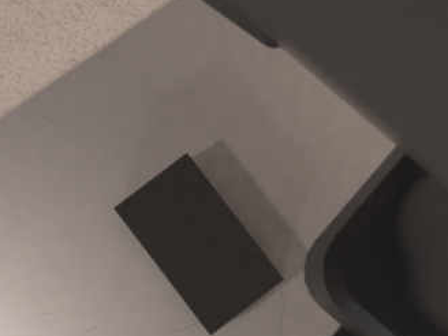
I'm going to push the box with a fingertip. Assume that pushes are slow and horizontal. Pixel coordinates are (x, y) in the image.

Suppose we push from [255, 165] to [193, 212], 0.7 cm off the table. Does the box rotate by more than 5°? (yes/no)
yes
